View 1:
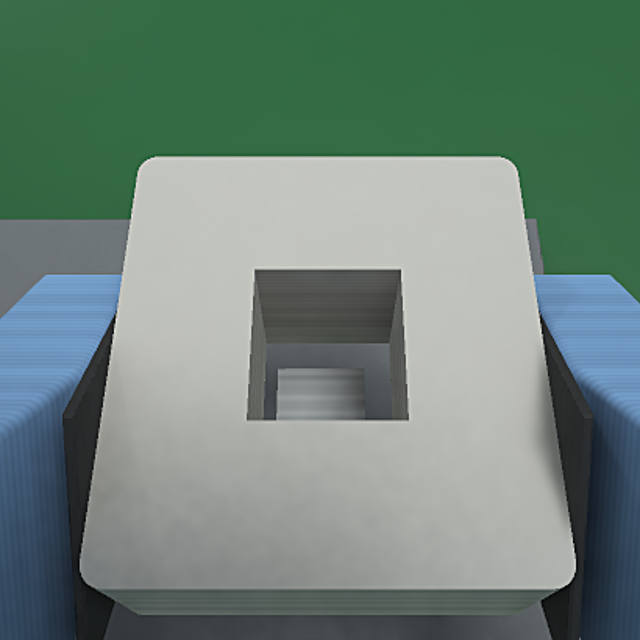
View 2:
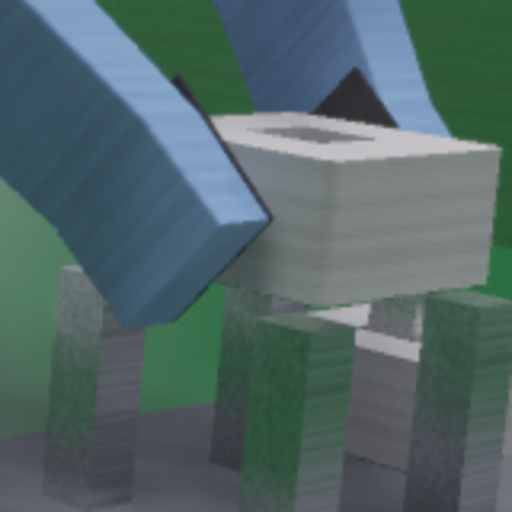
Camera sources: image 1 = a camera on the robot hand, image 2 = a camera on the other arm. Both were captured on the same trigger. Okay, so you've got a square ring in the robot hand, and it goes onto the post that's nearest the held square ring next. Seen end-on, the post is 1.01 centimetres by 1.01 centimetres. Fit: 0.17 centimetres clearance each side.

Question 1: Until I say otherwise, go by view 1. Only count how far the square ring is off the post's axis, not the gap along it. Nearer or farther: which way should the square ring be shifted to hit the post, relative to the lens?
Farther

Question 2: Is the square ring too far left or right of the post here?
right

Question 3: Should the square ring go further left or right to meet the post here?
left
